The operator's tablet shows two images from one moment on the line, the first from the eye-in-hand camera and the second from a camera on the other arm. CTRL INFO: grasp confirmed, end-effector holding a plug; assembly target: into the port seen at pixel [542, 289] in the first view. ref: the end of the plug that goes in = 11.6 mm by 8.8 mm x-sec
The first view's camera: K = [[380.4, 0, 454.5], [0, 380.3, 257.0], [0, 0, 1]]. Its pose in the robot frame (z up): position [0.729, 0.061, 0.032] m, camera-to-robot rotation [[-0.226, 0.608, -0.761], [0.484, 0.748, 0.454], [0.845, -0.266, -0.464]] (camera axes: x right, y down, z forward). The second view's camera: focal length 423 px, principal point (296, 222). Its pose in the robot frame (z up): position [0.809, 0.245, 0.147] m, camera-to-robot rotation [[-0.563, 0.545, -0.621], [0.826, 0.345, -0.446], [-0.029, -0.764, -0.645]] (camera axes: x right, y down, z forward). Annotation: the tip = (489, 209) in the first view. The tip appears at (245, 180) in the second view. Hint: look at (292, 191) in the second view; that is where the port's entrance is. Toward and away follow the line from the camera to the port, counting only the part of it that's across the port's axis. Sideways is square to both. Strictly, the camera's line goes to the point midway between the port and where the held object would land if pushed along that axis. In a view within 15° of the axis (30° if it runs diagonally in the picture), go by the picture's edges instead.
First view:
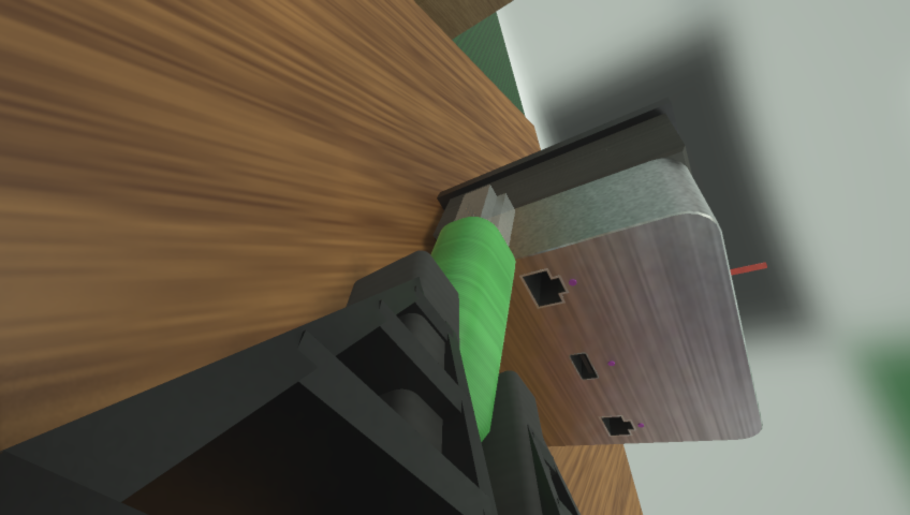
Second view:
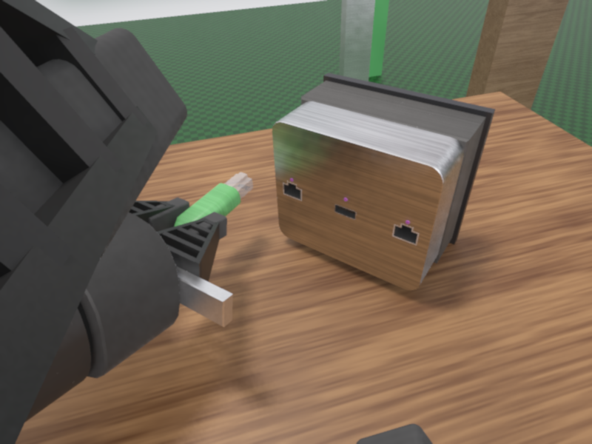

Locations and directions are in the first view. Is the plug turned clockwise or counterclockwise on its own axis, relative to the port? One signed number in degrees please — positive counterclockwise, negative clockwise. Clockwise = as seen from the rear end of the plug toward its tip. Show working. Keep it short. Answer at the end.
Across its tip, its midline runs from (472, 215) to (506, 202)
Matched to the port, that would run from (472, 215) to (506, 203)
So it's rolled about 0°
Answer: 0

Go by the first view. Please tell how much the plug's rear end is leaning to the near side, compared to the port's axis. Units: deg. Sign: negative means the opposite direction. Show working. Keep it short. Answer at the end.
If it were straight, the plug would be seen about 32° from end-on
It's seen about 34° from end-on
Its rear end leans 34 - 32 = 2° to the far side, so its tip points to the near side
Answer: -2

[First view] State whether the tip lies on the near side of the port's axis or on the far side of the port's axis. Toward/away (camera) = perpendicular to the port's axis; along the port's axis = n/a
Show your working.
The first view: tip at (489, 209), port at (542, 289)
The second view: tip at (245, 180), port at (292, 191)
Let g be the gap along the axis, d the offset away from the first view's camera, and s the offset to the right in the first view
s ≈ -16.4 mm
In the first view it looks -17.3 mm out along the axis: 0.67 g + 0.74 d + 0.08 s = -17.3
In the second view it looks -24.0 mm across the axis (down is positive): 0.99 d - 0.13 s = -24.0
Solving: g = 5.3 mm, d = -26.4 mm
Answer: Near side
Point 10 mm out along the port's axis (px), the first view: (540, 315)
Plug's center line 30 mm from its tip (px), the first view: (462, 304)
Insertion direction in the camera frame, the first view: [0.23, -0.61, 0.76]
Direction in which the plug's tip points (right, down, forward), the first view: [0.22, -0.64, 0.73]
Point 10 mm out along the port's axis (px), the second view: (282, 200)
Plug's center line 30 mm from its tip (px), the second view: (213, 207)
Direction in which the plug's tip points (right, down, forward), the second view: [0.53, -0.57, 0.63]
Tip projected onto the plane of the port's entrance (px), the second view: (250, 176)
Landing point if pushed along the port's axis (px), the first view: (492, 198)

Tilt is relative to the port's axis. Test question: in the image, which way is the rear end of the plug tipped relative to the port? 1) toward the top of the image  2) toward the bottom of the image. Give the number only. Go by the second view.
2

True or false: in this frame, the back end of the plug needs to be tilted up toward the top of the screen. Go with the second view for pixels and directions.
True
